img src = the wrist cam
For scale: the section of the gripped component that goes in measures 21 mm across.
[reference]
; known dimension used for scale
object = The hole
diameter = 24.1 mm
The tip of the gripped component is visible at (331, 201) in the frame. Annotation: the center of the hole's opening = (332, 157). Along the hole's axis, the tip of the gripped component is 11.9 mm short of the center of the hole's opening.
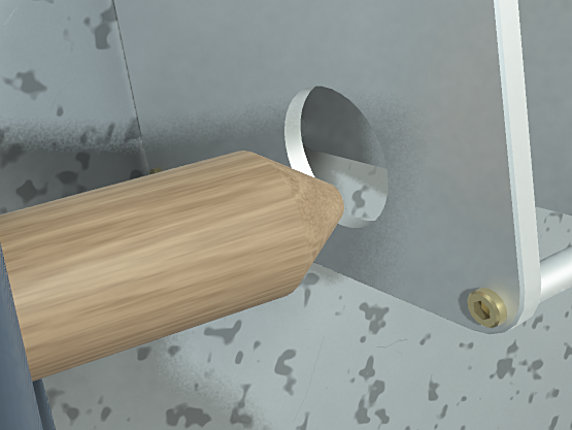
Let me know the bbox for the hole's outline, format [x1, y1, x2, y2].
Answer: [284, 86, 388, 227]
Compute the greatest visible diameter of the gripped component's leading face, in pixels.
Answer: 38 px
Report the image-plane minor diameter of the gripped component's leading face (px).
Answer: 23 px
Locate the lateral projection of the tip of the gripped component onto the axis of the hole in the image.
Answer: (272, 181)
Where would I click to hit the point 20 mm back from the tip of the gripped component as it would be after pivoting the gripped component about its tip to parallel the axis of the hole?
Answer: (215, 249)
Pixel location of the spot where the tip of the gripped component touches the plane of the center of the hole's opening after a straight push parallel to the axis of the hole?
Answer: (394, 175)
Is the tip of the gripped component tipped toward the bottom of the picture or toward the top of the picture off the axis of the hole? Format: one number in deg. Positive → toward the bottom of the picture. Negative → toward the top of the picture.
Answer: +5
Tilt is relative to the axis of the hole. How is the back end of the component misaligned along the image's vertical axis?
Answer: Tilted up
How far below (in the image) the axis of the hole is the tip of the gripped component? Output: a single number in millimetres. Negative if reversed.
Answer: +6.1
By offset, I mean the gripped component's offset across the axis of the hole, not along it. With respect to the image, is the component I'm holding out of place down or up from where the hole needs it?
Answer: down
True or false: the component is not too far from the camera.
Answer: True
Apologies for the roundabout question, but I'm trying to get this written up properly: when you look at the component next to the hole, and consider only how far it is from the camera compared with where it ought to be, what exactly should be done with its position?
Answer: Move it farther from the camera
